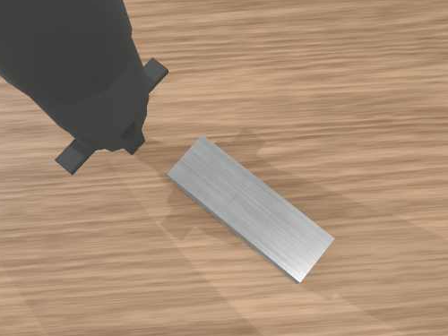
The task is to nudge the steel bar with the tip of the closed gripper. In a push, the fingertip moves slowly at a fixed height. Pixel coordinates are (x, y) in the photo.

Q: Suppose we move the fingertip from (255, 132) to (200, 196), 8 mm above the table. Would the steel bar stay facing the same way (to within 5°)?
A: No
